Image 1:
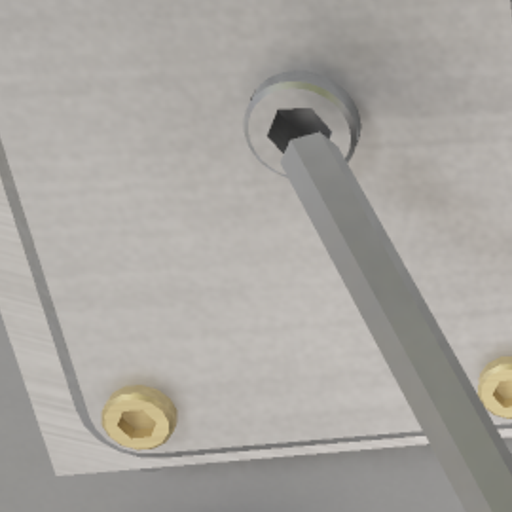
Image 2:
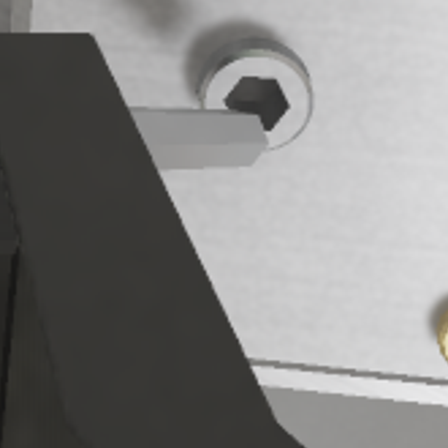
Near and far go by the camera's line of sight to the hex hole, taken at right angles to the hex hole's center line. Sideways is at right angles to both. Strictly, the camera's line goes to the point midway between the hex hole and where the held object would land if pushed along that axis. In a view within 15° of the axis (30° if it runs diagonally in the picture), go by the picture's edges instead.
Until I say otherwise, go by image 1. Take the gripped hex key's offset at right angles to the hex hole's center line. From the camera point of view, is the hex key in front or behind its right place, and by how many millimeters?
In front, 1.2 mm
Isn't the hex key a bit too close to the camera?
Yes
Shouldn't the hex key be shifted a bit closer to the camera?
No
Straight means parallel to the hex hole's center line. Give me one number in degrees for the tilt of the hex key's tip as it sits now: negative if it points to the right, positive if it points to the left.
+31°
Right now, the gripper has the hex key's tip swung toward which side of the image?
Left
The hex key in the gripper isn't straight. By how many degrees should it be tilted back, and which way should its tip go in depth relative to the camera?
8°, tip away from the camera
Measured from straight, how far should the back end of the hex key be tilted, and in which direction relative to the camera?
8°, toward the camera
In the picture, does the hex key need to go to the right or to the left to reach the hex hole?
It needs to go to the left.
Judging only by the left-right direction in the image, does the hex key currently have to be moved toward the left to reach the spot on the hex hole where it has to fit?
Yes
